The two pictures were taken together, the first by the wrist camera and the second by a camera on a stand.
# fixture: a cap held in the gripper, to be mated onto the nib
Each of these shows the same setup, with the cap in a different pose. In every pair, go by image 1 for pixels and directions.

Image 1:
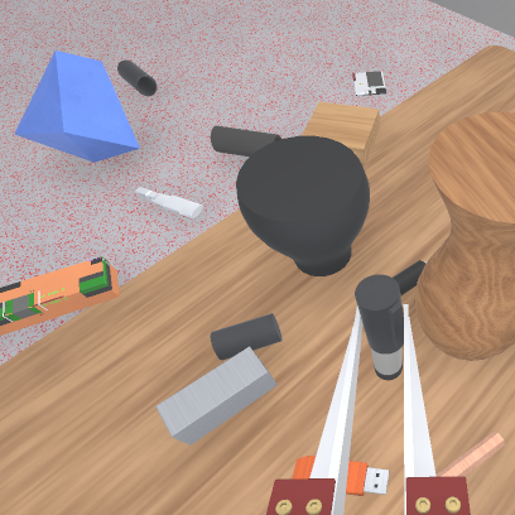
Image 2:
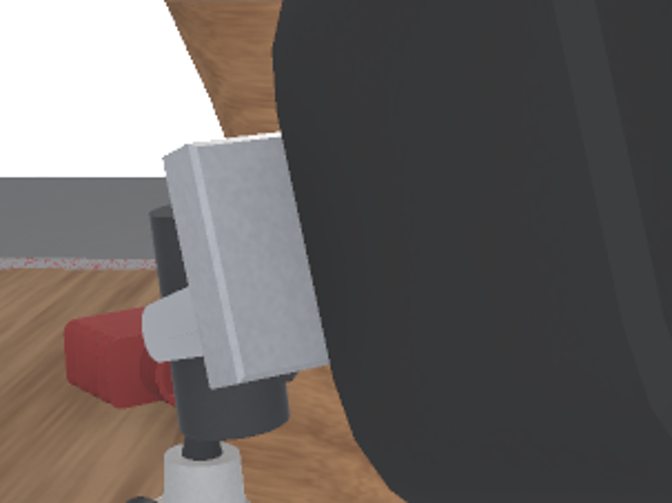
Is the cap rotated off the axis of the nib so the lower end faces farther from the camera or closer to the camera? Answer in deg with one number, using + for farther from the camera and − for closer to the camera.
-4

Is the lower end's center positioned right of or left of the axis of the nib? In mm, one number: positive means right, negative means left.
1

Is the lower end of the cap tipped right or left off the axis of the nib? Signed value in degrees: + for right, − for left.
3

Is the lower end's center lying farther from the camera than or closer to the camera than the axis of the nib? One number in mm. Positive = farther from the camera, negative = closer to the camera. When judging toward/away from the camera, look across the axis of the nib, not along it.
-9

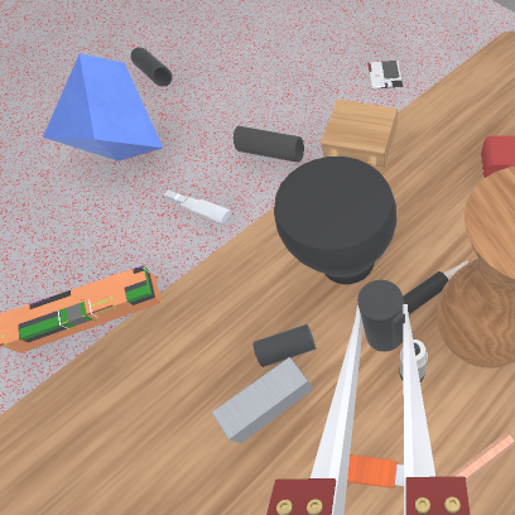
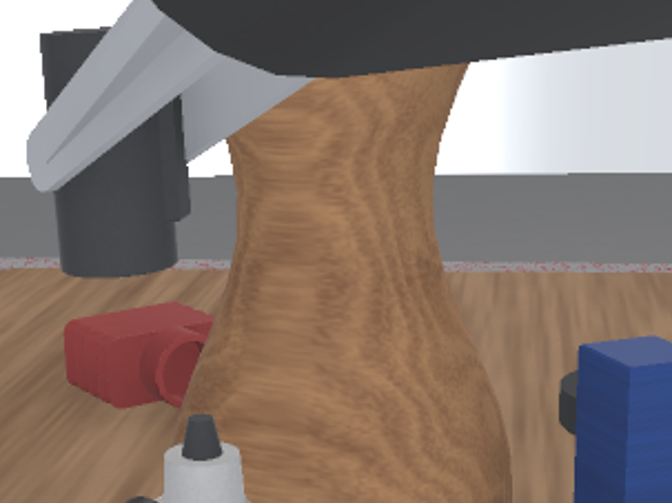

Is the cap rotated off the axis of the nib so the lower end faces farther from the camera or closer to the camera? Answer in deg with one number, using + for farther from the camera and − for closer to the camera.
-2

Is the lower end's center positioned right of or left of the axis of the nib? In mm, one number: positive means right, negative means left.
-16

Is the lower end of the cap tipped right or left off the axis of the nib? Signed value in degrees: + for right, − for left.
1

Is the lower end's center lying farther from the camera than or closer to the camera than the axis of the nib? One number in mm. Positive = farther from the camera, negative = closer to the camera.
-4
